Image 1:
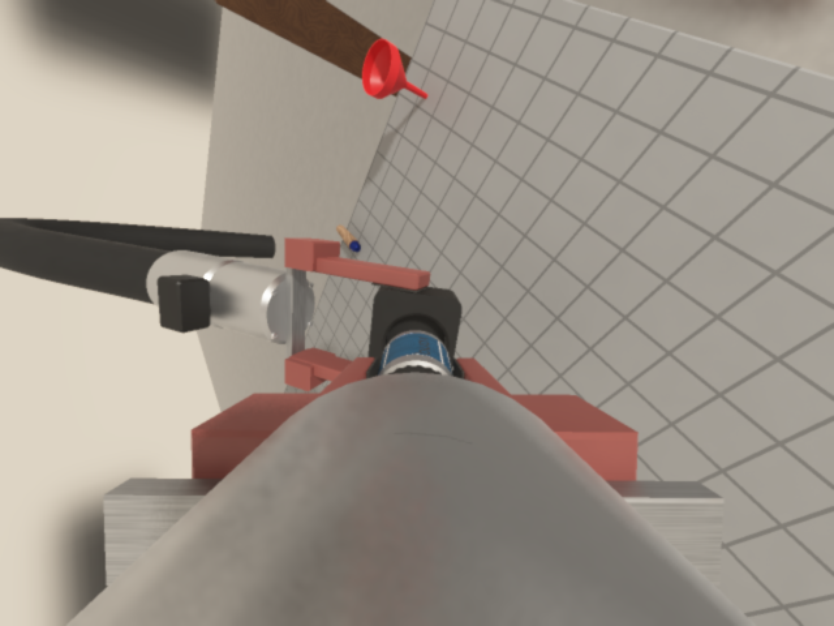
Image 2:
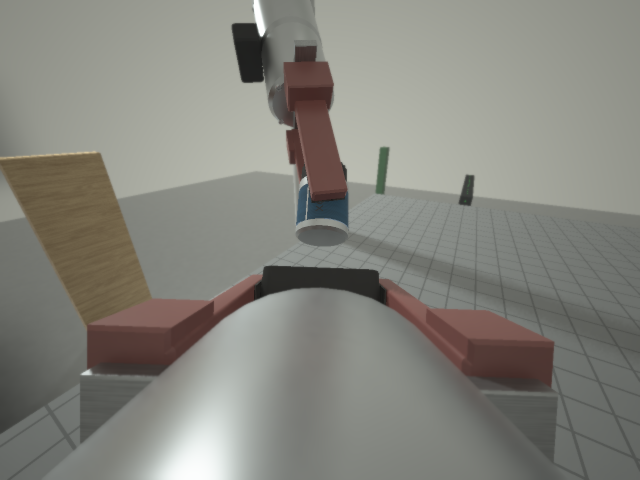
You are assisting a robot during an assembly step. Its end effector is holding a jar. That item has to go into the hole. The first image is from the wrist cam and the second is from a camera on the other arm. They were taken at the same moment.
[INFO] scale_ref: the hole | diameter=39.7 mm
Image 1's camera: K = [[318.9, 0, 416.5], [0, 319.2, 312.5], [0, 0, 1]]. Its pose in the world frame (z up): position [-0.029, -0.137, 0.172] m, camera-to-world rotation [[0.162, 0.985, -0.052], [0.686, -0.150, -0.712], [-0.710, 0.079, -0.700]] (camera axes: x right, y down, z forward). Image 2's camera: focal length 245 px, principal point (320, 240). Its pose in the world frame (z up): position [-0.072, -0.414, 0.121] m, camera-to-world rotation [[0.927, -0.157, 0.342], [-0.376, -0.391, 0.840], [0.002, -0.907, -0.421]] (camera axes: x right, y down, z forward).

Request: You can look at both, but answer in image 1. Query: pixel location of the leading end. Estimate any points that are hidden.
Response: (415, 360)
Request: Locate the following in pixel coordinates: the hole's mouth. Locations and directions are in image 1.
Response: (415, 345)
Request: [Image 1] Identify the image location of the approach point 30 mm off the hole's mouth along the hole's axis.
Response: (415, 364)
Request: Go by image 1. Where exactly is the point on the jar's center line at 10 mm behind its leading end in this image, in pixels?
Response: (415, 368)
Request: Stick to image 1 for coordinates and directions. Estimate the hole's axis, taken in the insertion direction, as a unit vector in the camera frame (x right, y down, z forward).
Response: [0.00, -0.26, 0.96]
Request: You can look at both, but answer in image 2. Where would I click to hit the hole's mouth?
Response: (322, 278)
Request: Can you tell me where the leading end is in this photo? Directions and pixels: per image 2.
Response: (321, 238)
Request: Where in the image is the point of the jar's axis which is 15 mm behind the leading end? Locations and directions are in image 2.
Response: (322, 219)
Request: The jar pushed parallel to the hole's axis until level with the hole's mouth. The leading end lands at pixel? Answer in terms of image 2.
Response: (319, 278)
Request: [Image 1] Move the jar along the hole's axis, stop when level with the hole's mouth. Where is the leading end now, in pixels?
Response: (415, 342)
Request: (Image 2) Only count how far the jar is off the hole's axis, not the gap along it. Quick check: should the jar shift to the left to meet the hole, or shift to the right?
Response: It should shift to the right.
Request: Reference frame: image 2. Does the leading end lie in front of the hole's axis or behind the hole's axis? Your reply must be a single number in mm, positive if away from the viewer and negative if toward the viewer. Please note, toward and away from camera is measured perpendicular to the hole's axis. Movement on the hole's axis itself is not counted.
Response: -0.3
